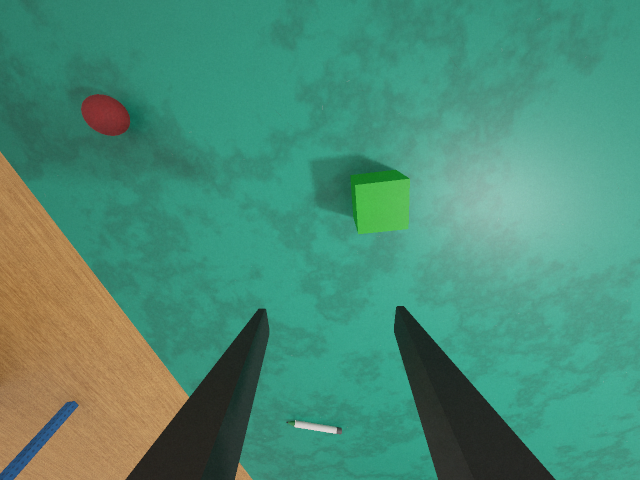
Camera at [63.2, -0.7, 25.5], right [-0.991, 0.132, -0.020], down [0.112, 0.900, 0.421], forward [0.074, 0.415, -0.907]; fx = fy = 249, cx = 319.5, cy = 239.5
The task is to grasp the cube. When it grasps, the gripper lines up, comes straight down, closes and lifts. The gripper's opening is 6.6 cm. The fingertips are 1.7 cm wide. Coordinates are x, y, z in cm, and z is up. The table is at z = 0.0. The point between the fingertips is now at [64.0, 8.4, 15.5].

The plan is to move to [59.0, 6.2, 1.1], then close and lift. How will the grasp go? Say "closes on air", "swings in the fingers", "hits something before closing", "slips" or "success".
success

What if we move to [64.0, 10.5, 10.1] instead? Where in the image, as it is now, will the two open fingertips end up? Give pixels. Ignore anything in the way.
[289, 290] and [376, 288]

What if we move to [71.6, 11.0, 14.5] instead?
[161, 350] and [265, 349]
